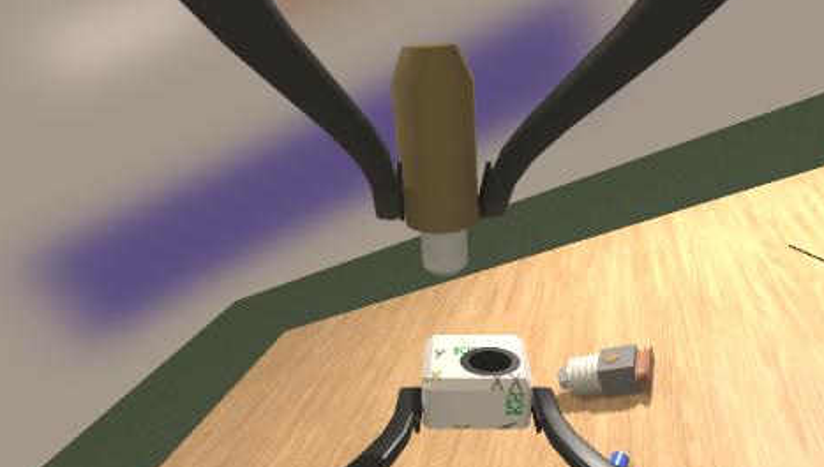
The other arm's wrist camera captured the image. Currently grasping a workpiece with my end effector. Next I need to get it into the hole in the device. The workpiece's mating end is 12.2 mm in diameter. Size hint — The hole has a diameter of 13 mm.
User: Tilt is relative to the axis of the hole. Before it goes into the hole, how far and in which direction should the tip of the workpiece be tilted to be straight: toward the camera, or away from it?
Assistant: 5° toward the camera
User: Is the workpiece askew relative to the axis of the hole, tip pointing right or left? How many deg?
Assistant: Right, 3°
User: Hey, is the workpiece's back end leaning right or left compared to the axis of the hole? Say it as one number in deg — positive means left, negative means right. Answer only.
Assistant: +3
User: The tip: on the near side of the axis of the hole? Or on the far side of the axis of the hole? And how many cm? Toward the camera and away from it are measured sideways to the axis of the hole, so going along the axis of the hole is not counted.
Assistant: Far side, 0.32 cm
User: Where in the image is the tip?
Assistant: [446, 269]
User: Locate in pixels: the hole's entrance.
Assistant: [490, 361]
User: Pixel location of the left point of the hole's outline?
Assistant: [468, 360]
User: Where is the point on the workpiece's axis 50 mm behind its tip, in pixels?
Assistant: [431, 63]
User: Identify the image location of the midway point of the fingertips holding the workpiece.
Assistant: [440, 213]
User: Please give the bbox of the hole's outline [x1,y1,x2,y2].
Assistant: [468, 350, 511, 371]
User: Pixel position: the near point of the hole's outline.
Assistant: [490, 372]
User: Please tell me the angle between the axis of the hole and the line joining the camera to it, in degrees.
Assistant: 61°
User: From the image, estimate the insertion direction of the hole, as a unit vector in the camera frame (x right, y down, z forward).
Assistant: [0.00, 0.87, 0.49]
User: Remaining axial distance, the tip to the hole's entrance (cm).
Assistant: 2.73 cm
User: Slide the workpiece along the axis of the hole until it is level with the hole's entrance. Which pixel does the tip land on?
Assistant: [447, 355]
